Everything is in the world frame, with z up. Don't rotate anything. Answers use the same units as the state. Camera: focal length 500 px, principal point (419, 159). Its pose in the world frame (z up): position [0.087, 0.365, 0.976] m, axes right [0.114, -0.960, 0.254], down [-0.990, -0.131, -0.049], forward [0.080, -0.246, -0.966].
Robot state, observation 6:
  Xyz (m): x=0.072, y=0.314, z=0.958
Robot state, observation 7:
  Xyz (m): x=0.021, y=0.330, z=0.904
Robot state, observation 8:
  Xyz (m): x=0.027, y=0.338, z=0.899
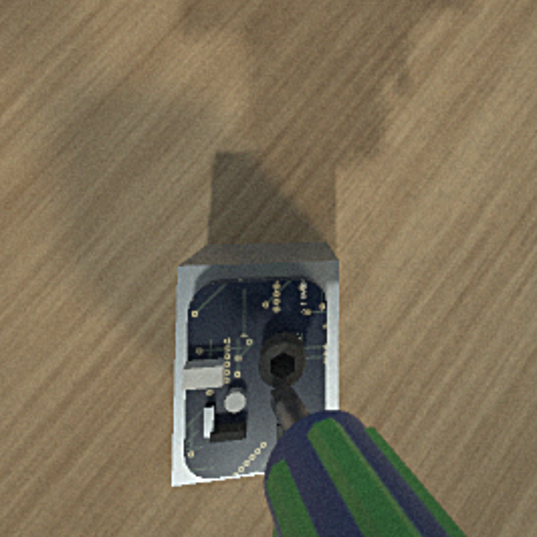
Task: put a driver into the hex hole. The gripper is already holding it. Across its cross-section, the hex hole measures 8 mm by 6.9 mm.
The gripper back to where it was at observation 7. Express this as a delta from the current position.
x=-0.006, y=-0.008, z=0.005
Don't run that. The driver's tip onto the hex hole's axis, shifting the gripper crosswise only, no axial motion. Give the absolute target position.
x=0.035, y=0.339, z=0.899
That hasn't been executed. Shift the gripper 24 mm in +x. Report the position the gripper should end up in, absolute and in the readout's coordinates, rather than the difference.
x=0.051, y=0.338, z=0.899
